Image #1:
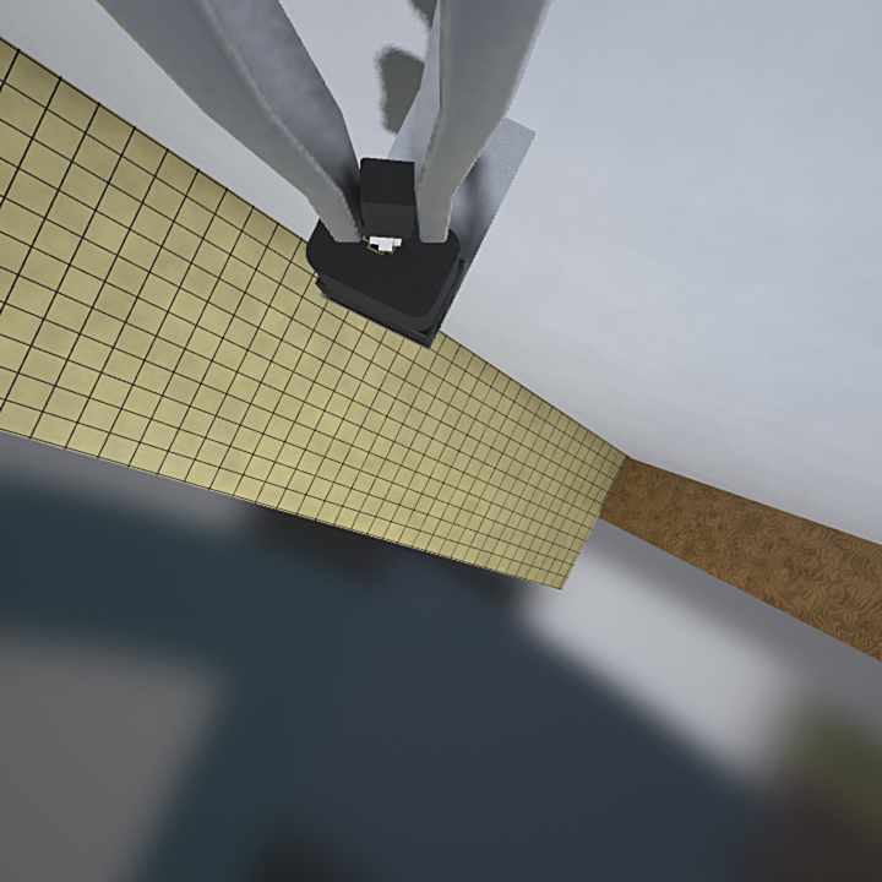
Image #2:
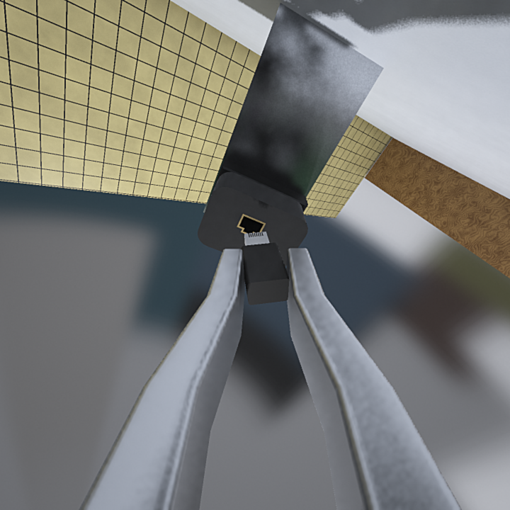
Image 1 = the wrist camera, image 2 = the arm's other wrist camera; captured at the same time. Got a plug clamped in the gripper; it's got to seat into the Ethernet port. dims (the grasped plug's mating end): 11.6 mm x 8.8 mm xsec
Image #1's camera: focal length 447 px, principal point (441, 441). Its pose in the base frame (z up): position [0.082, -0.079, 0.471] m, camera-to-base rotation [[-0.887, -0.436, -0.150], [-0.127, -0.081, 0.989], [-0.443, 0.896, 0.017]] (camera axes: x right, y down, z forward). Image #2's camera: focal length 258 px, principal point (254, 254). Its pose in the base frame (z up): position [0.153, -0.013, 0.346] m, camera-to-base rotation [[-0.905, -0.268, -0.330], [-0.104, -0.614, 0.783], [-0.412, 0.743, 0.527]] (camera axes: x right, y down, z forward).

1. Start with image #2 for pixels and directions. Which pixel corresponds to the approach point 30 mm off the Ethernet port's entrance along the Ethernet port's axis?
(248, 255)
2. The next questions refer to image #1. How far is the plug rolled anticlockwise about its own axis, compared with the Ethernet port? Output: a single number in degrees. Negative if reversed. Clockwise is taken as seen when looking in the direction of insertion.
+26
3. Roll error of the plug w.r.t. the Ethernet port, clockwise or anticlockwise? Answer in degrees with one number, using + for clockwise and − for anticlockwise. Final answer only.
-26
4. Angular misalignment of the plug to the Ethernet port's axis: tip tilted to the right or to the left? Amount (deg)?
8° left
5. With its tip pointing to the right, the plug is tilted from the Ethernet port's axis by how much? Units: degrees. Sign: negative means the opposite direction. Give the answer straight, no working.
-8
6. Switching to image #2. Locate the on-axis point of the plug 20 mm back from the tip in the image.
(260, 260)
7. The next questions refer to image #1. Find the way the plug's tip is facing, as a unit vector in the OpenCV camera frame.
[-0.16, -0.06, 0.99]
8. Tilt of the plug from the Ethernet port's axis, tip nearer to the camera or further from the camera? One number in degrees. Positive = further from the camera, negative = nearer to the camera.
+5
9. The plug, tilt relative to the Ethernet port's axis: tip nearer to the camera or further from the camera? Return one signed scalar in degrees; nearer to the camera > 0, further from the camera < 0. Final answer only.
-5
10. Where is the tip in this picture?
(385, 236)
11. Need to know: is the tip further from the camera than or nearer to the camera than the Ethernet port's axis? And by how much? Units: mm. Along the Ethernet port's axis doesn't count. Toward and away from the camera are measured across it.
4 mm nearer
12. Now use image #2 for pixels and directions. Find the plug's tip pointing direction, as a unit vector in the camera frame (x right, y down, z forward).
[-0.13, -0.60, 0.79]
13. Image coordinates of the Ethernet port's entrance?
(251, 225)
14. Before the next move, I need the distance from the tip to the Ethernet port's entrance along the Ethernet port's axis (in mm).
8
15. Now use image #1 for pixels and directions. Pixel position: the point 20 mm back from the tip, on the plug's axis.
(387, 213)
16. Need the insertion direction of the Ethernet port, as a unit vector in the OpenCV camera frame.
[0.00, -0.02, 1.00]
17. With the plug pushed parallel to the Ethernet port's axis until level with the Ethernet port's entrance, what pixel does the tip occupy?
(387, 245)
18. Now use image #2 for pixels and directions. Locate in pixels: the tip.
(255, 237)
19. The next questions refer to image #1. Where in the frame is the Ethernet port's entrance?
(382, 237)
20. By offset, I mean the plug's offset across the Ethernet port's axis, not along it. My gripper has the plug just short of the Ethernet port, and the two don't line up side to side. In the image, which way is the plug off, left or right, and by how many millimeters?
Right, 1 mm
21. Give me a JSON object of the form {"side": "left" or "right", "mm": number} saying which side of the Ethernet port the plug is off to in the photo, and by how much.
{"side": "right", "mm": 1}
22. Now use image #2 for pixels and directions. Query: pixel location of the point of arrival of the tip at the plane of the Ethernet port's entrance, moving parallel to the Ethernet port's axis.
(255, 230)
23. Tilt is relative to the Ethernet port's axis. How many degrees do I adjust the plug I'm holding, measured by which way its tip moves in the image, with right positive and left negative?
9°
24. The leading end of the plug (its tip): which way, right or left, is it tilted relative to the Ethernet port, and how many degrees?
Left, 9°
